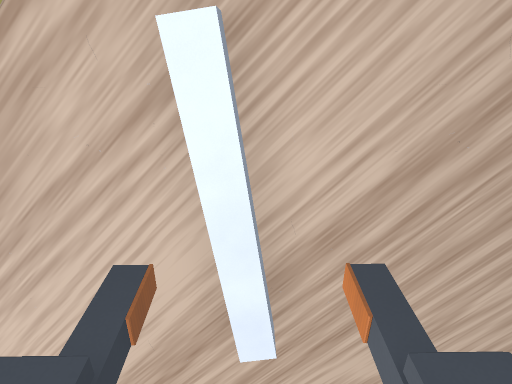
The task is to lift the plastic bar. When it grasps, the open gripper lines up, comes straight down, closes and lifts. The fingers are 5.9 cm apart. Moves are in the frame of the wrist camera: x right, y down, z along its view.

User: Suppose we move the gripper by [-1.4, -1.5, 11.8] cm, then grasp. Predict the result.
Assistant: It's held firmly, and lifts cleanly.
